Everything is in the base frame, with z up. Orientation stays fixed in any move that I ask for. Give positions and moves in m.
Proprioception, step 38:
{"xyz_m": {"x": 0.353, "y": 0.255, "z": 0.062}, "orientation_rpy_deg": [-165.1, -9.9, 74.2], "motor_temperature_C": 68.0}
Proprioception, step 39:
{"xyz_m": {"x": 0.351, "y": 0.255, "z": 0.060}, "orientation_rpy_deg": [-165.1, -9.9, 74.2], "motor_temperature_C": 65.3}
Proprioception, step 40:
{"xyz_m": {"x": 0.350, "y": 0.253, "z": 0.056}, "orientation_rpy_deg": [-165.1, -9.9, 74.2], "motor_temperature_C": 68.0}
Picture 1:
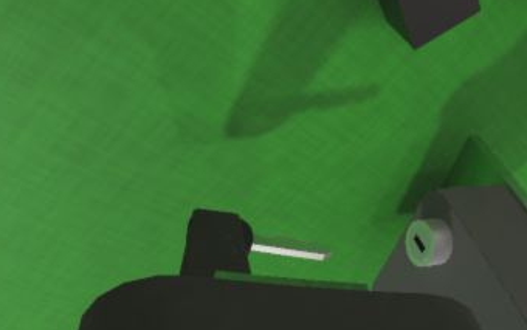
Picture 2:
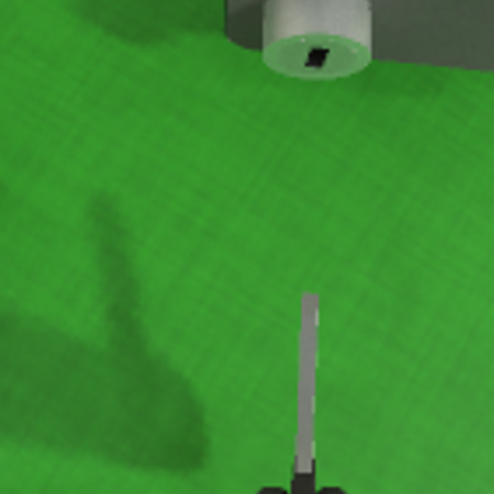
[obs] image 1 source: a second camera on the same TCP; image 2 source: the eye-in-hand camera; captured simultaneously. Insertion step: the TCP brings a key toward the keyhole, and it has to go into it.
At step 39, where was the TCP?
{"x": 0.351, "y": 0.255, "z": 0.060}
